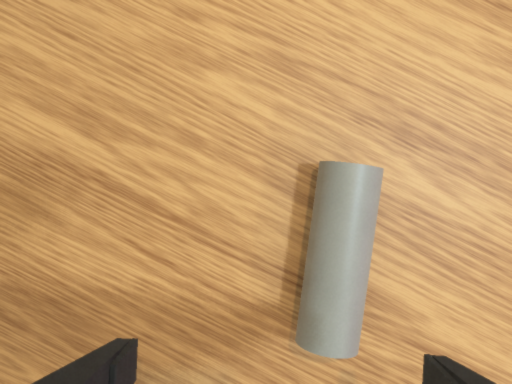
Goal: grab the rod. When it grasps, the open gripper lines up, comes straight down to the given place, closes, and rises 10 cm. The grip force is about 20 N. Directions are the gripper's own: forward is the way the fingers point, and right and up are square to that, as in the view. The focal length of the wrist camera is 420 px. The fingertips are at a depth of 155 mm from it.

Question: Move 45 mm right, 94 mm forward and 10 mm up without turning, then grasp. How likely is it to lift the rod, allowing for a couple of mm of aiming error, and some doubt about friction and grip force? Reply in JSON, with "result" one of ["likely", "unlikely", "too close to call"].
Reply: {"result": "likely"}
